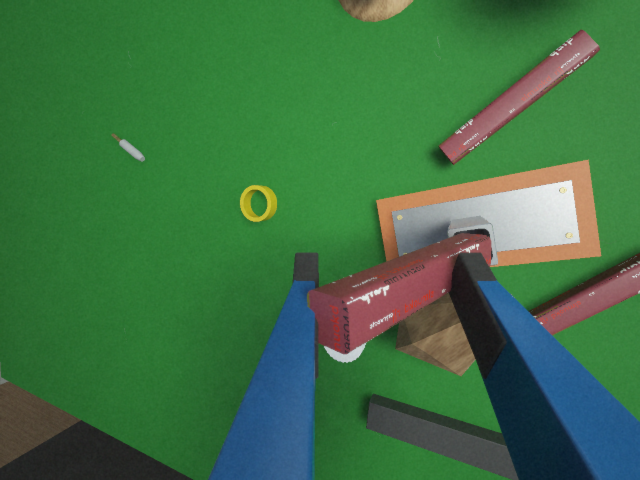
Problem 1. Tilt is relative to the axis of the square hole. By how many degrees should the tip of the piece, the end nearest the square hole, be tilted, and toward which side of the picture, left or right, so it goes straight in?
24° to the left
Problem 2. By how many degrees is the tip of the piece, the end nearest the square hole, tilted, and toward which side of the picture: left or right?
24° to the right
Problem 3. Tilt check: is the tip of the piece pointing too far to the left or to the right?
right
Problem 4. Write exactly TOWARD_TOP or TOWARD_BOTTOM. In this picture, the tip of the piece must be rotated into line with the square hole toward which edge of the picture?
TOWARD_BOTTOM
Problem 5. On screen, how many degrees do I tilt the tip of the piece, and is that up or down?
6°, down
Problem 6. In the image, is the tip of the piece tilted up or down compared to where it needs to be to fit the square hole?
up
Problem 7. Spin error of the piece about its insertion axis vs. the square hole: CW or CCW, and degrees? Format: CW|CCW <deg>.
CW 10
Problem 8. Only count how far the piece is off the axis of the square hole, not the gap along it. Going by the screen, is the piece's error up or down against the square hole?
The error is down on the screen.
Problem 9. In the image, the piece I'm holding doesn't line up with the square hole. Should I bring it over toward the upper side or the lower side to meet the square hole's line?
upper
